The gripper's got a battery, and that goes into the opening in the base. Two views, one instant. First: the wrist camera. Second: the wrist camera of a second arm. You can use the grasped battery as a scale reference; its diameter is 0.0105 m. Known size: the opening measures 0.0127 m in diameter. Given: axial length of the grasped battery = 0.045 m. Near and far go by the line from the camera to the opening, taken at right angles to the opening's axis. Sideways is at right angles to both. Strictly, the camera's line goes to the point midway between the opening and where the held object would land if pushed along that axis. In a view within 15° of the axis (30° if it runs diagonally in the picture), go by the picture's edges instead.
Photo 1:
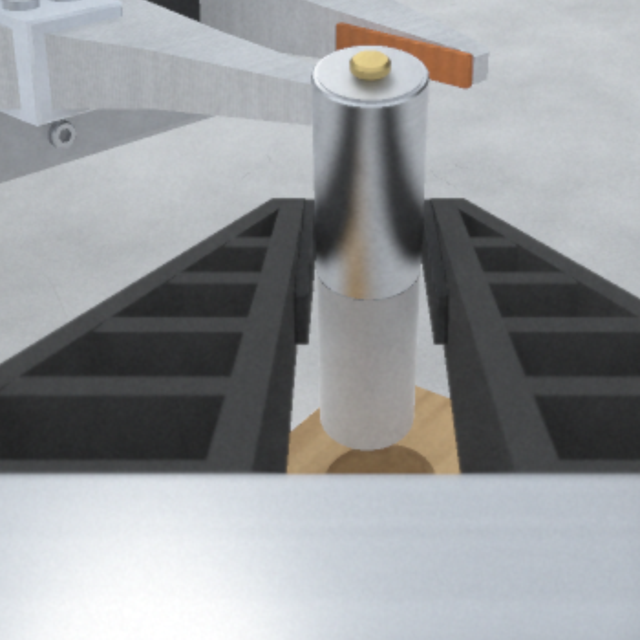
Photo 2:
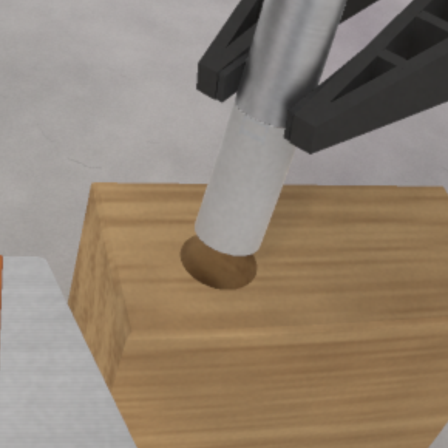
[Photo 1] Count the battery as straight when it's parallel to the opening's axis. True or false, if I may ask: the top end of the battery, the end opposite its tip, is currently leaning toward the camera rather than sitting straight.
True
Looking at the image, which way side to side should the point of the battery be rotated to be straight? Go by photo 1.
Right
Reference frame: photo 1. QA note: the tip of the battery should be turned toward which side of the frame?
Right
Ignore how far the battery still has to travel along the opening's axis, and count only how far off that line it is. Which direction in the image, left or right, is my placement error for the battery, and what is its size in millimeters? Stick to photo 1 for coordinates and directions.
Left, 0.9 mm
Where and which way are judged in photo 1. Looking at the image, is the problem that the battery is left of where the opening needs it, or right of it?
It's left of it.
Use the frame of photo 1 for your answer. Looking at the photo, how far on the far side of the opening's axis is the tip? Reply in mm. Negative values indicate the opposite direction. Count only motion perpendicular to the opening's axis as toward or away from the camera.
2.2
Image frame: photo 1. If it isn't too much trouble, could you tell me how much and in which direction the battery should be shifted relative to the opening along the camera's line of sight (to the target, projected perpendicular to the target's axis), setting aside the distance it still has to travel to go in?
2.2 mm toward the camera
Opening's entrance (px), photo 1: (379, 479)
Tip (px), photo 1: (366, 416)
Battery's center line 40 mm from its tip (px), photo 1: (369, 110)
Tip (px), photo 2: (226, 236)
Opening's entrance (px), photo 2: (218, 260)
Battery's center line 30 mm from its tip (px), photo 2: (287, 57)
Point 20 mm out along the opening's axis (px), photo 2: (251, 163)
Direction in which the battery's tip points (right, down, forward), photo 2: [-0.18, 0.85, 0.50]
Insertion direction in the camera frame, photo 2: [-0.11, 0.77, 0.63]
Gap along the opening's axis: 7.2 mm
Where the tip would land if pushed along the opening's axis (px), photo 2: (215, 269)
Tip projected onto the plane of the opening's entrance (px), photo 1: (370, 467)
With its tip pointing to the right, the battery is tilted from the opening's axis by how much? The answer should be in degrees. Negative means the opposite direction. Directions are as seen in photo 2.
-1
